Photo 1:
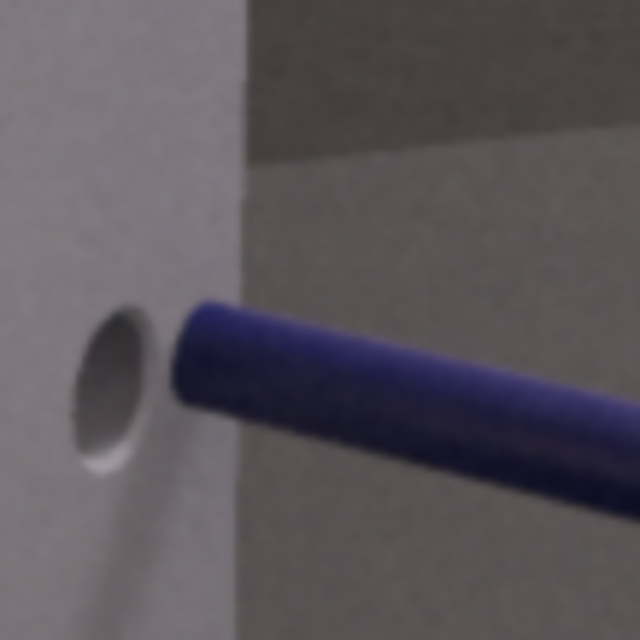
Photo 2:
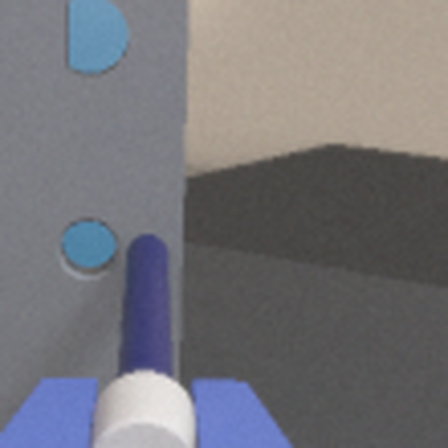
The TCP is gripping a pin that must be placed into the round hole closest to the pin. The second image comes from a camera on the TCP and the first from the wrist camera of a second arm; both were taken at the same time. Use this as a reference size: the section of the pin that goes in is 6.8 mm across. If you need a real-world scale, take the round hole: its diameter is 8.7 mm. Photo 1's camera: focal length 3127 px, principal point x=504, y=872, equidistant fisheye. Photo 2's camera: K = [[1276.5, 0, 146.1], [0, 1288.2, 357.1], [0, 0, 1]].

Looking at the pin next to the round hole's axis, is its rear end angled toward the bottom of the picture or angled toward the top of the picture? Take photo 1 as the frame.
Down
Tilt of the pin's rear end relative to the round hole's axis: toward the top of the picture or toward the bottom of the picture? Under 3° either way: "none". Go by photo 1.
none
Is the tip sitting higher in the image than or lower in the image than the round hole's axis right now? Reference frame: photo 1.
Higher
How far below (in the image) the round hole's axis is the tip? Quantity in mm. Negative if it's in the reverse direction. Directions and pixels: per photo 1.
-3
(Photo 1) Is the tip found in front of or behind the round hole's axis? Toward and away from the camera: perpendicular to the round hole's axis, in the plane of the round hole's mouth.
Behind
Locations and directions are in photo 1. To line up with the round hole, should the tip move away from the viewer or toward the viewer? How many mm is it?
Toward, 9 mm
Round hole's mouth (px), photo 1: x=116, y=389
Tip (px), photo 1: x=199, y=353
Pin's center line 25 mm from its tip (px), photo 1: x=578, y=448
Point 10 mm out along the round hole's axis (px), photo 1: x=270, y=420
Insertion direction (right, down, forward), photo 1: [-0.91, -0.24, 0.33]
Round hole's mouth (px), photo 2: x=88, y=249
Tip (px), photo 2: x=147, y=255
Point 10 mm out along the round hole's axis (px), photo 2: x=87, y=265
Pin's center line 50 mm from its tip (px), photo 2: x=145, y=370
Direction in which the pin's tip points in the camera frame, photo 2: [0.01, -0.35, 0.94]
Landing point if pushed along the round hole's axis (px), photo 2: x=147, y=254
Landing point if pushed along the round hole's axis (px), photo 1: x=195, y=353
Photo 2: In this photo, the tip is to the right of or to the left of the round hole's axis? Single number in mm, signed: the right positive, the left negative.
9
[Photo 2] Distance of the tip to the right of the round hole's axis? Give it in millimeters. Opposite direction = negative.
9
